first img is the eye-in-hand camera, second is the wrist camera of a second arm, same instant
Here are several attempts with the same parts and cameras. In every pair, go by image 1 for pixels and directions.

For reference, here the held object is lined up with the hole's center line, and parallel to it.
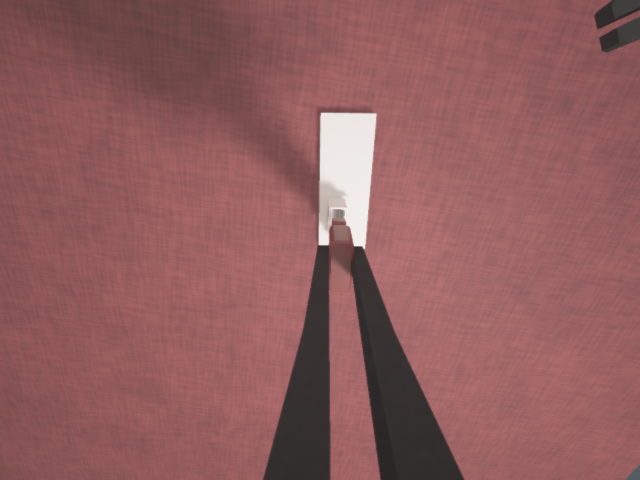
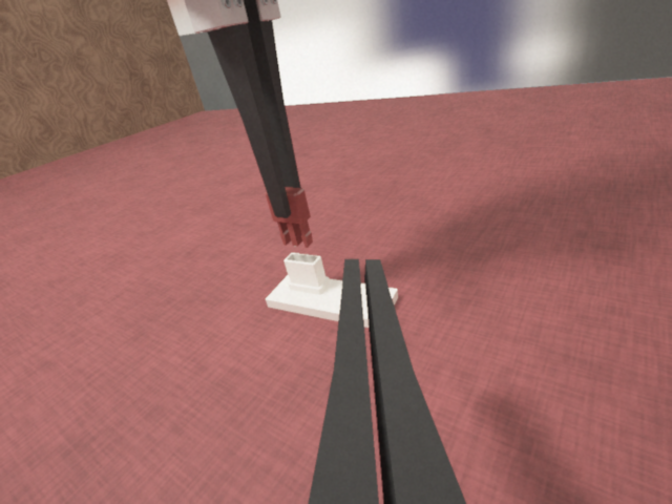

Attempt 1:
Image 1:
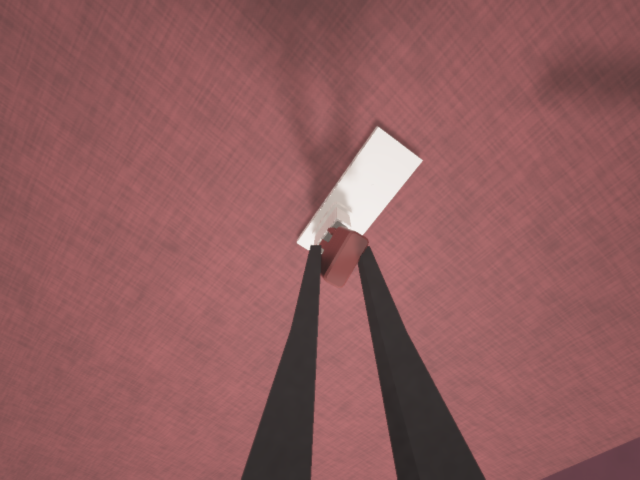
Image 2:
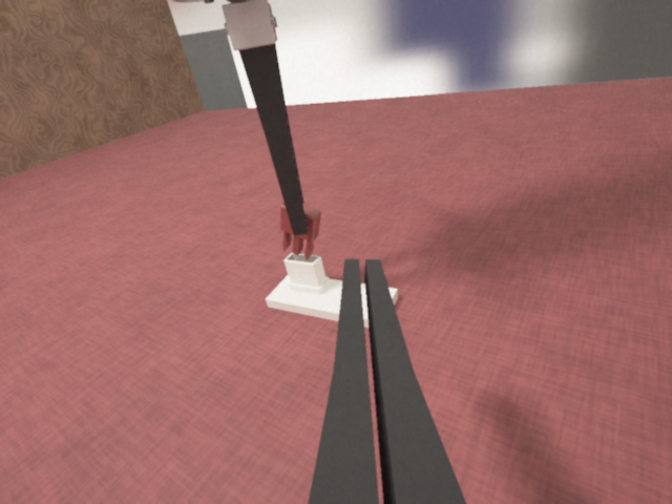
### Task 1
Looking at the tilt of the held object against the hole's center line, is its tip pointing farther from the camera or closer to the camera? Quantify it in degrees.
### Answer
farther, 16°

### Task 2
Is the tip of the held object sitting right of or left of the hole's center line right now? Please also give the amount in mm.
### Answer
left, 3.3 mm

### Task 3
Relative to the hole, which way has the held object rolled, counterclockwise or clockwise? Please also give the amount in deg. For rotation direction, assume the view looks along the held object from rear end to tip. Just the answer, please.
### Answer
counterclockwise, 1°

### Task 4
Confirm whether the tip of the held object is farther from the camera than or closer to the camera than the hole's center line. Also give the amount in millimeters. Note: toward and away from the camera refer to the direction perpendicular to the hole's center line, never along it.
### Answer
farther, 2.2 mm

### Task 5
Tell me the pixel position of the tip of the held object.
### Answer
(325, 245)

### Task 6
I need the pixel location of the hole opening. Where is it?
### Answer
(331, 238)
